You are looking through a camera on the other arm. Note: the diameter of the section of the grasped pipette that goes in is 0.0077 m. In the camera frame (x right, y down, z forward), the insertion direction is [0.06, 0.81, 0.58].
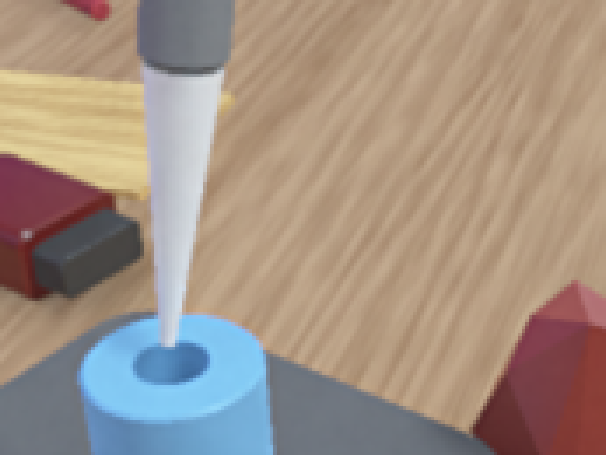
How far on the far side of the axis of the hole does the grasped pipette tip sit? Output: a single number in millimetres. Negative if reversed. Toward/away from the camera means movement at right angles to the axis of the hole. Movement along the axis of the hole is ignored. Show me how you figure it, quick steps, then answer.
Lower end at [167, 343], hole at [171, 362]
Gap along the axis ≈ 1.9 mm
Pushed straight in, it lands at [169, 358]
Its miss has a component of 4.1 px away from the camera
Scale that way ≈ 5.4 px/mm
Offset = 4.1 / 5.4 = 0.8 mm
=> 0.8

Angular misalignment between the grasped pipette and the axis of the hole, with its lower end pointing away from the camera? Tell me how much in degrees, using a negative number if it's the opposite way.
-5

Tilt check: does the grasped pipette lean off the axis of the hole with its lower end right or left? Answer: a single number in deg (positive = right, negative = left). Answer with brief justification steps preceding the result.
Lower end at [167, 343]
30 mm back along its center line: [183, 54]
If it were straight, that would be at [129, 66]
The difference has a component of 55.8 px right
At about 11.0 px/mm, that's 55.8 / 11.0 = 5.1 mm
Its tail end leans asin(5.1 / 30) = 10° that way, so its lower end points left
=> -10

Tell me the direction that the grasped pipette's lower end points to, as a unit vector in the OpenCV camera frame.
[-0.10, 0.87, 0.48]

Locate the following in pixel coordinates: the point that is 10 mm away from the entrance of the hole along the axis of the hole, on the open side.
[160, 279]

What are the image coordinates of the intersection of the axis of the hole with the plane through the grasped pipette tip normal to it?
[169, 347]
